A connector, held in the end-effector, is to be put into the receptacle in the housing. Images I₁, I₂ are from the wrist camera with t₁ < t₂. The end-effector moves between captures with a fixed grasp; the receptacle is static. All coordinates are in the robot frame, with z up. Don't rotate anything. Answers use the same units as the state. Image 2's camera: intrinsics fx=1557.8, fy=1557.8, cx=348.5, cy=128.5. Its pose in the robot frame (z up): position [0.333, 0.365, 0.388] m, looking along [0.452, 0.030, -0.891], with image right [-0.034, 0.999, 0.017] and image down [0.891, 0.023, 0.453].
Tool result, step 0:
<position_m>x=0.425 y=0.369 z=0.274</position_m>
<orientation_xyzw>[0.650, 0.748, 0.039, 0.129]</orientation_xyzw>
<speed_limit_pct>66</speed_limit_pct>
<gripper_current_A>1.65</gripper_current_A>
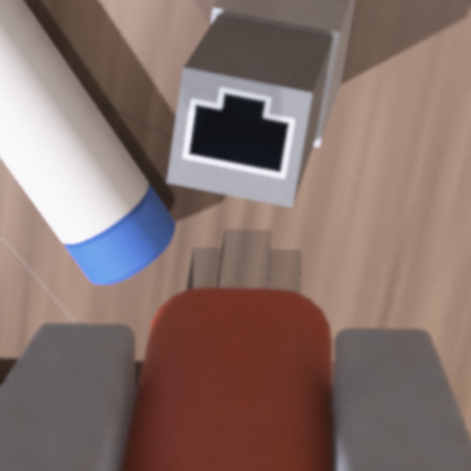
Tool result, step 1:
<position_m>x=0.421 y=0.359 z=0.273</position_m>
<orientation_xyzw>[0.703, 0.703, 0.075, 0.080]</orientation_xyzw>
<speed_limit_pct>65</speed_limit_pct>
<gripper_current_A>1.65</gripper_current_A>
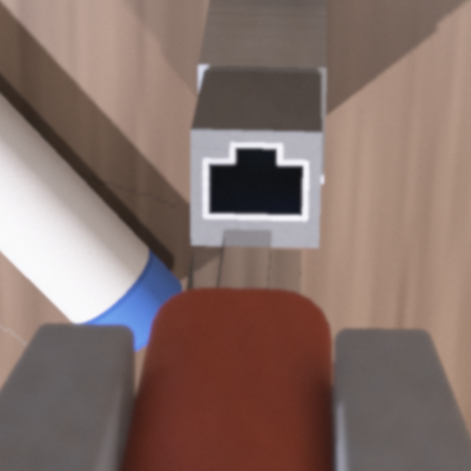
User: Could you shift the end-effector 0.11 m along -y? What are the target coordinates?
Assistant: x=0.421 y=0.249 z=0.273
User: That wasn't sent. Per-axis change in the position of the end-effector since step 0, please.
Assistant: x=-0.004 y=-0.010 z=-0.001
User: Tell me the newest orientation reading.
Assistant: [0.703, 0.703, 0.075, 0.080]
